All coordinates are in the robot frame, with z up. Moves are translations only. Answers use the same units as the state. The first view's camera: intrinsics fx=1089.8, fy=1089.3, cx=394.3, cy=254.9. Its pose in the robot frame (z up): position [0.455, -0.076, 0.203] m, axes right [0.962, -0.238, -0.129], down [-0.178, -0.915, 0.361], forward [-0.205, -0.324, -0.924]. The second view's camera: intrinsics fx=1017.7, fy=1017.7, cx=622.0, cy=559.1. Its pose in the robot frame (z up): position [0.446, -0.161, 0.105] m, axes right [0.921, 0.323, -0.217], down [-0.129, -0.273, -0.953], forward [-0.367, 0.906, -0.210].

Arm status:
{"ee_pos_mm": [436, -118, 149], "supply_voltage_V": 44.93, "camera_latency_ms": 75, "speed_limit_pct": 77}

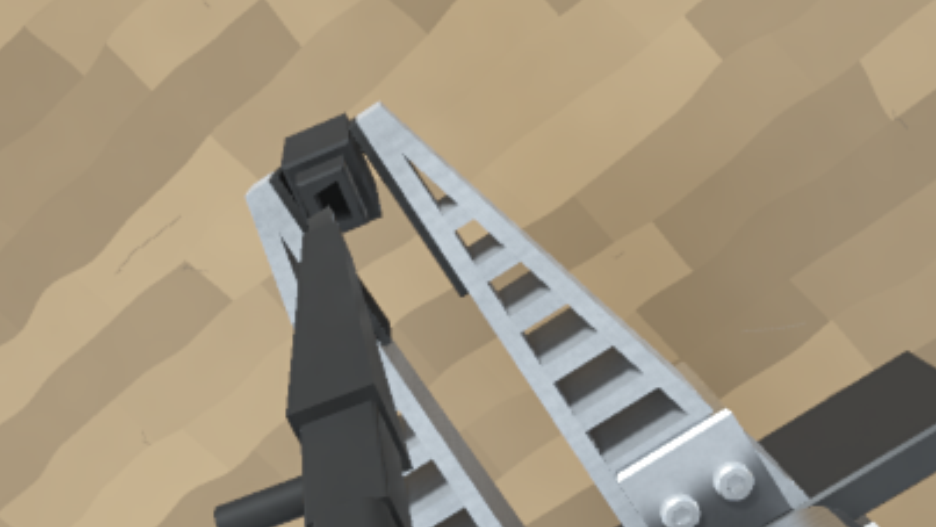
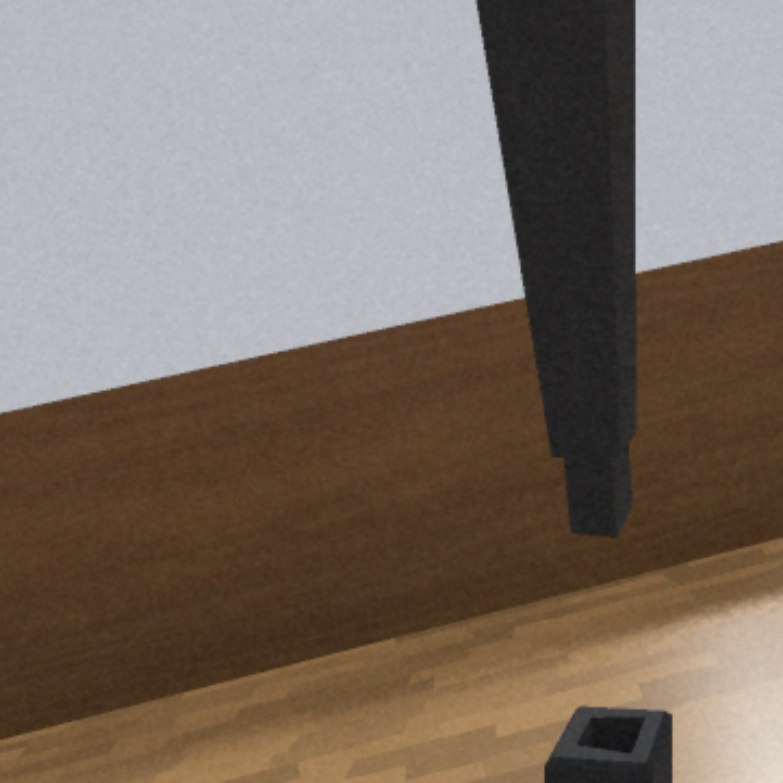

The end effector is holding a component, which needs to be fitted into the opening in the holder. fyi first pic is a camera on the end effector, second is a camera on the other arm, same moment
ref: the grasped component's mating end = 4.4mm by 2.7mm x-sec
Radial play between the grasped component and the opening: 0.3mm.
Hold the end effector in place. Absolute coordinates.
[436, -118, 149]
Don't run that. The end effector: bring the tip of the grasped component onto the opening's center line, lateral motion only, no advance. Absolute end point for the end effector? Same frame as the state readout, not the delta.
[437, -119, 149]
